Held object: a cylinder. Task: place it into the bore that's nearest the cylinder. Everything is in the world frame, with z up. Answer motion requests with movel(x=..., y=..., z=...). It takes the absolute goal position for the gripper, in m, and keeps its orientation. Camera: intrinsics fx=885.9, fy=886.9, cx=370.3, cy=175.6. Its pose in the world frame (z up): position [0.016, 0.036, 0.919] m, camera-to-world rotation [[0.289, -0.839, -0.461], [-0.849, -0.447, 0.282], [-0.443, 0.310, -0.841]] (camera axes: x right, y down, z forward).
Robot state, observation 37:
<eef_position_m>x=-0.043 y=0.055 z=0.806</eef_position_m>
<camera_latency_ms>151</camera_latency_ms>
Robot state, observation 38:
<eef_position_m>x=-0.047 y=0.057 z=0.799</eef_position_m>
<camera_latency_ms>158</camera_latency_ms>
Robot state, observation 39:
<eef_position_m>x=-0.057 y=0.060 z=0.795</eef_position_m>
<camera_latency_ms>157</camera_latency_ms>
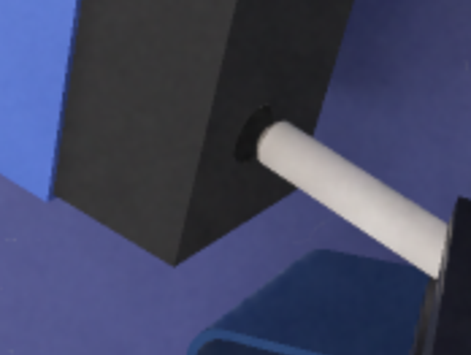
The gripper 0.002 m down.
movel(x=-0.057, y=0.060, z=0.793)

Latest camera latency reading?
157 ms

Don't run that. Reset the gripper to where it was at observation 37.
movel(x=-0.043, y=0.055, z=0.806)

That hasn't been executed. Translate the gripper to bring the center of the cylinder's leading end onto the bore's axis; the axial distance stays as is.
movel(x=-0.057, y=0.060, z=0.796)
